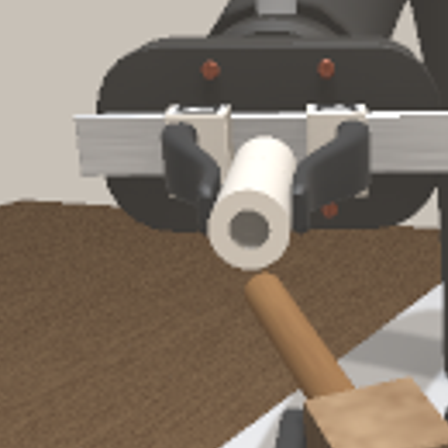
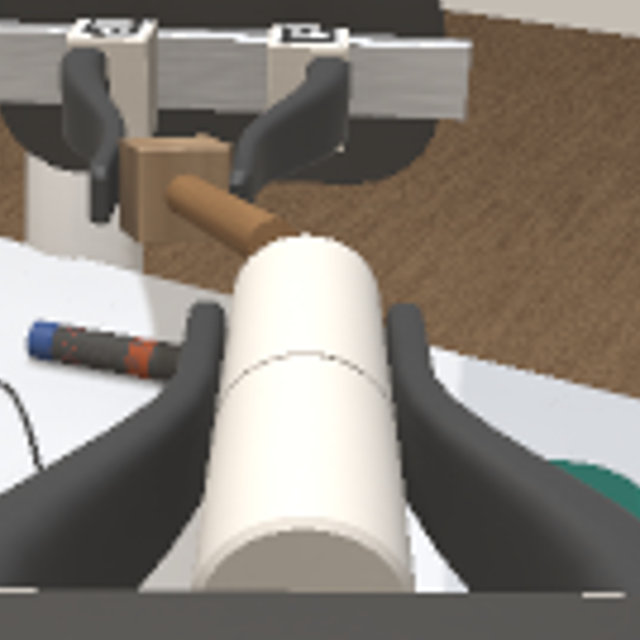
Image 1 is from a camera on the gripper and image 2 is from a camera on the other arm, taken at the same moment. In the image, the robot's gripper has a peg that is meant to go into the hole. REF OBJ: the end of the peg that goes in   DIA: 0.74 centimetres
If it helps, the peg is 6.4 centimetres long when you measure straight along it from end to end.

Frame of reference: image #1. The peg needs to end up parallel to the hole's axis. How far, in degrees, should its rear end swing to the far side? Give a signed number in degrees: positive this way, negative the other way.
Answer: -4
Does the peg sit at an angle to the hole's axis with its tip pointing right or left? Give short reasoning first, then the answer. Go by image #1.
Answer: Tip at (263, 291)
50 mm back along its center line: (364, 444)
If it were straight, that would be at (241, 410)
The difference has a component of 129.3 px right
At about 7.02 px/mm, that's 129.3 / 7.02 = 18.4 mm
Its rear end leans asin(18.4 / 50) = 22° that way, so its tip points left
Answer: left
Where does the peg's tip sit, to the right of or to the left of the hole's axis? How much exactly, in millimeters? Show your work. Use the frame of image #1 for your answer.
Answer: Tip at (263, 291), hole at (249, 230)
Gap along the axis ≈ 29.4 mm
Pushed straight in, it lands at (271, 246)
Its miss has a component of 24.9 px right
Scale that way ≈ 4.76 px/mm
Offset = 24.9 / 4.76 = 5.2 mm
Answer: right, 5.2 mm
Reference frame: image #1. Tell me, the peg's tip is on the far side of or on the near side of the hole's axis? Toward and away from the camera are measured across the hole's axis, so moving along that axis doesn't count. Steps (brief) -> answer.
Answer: Image #1: tip at (263, 291), hole at (249, 230)
Image #2: tip at (273, 245), hole at (305, 304)
Let g be the gap along the axis, d the offset away from image #1's camera, and s the offset to the right in image #1
s ≈ 5.2 mm
In image #1 it looks 10.1 mm out along the axis: 0.28 g + 0.96 d - 0.04 s = 10.1
In image #2 it looks 8.2 mm out along the axis: 0.39 g - 0.89 d - 0.24 s = 8.2
Solving: g = 29.3 mm, d = 2.2 mm
Answer: far side
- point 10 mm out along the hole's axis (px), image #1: (245, 243)
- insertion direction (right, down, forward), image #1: [-0.06, -0.38, 0.92]
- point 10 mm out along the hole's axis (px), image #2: (306, 273)
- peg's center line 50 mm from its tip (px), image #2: (182, 192)
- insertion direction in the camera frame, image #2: [-0.01, 0.34, -0.94]
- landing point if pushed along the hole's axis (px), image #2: (267, 331)
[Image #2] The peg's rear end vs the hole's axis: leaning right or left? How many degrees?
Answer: left, 20°
